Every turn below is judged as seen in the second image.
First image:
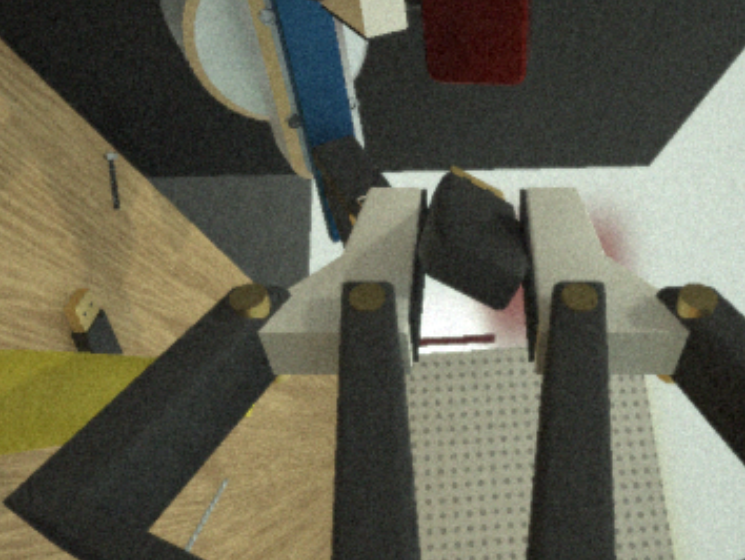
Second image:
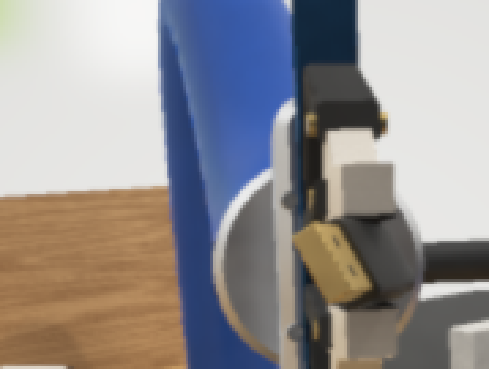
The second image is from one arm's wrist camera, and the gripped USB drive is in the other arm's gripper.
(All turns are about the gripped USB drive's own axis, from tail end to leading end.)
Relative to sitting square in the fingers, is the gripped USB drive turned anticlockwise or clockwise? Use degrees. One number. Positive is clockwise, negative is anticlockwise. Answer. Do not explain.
-29
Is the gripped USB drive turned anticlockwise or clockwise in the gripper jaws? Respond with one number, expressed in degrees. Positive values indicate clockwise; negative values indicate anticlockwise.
-29
